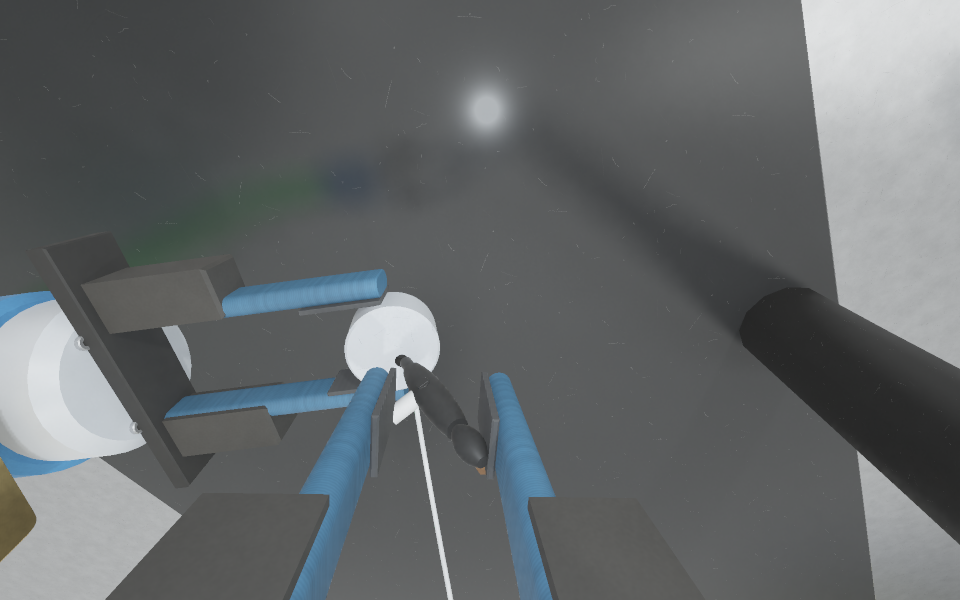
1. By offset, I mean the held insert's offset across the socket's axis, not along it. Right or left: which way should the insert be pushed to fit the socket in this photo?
It should be pushed to the left.
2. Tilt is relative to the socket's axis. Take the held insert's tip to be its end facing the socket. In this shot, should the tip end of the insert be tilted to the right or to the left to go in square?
It should be tilted to the right.
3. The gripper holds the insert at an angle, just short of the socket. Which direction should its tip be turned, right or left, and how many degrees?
Right, 19 degrees
